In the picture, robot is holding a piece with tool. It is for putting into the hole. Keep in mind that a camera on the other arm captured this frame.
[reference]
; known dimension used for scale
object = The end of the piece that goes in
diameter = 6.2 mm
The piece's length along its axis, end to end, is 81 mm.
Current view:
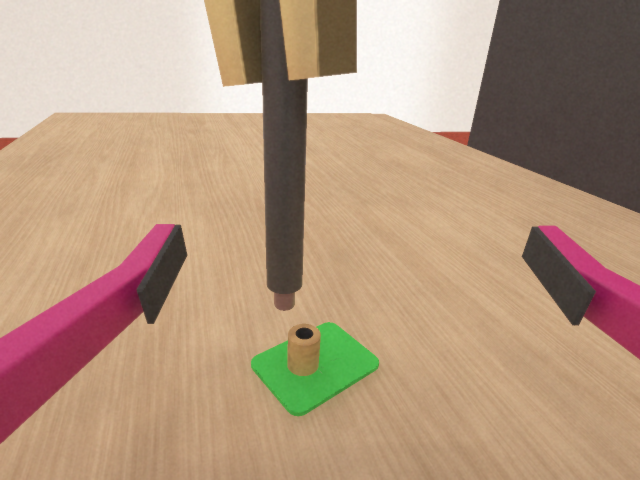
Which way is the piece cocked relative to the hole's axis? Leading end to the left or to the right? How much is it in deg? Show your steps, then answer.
Leading end at (284, 304)
50 mm back along its center line: (284, 137)
If it were straight, that would be at (287, 137)
The difference has a component of 2.5 px to the left
At about 4.12 px/mm, that's 2.5 / 4.12 = 0.6 mm
Its tail end leans asin(0.6 / 50) = 1° that way, so its leading end points to the right
=> 1° right

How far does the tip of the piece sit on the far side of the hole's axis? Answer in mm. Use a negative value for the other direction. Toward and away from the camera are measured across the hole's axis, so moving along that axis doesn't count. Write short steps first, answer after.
Leading end at (284, 304), hole at (304, 333)
Gap along the axis ≈ 21.9 mm
Pushed straight in, it lands at (283, 359)
Its miss has a component of 26.4 px nearer to the camera
Scale that way ≈ 2.03 px/mm
Offset = 26.4 / 2.03 = 13.0 mm
=> -13.0

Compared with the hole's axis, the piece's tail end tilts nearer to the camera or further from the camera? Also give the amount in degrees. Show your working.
Leading end at (284, 304)
50 mm back along its center line: (284, 137)
If it were straight, that would be at (287, 137)
The difference has a component of 0.7 px nearer to the camera
At about 0.93 px/mm, that's 0.7 / 0.93 = 0.8 mm
Its tail end leans asin(0.8 / 50) = 1° that way, so its leading end points further from the camera
=> 1° nearer
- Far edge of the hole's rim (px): (304, 327)
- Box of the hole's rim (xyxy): [295, 327, 313, 339]
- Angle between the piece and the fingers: 9°
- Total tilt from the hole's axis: 1°
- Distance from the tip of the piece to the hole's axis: 14.7 mm
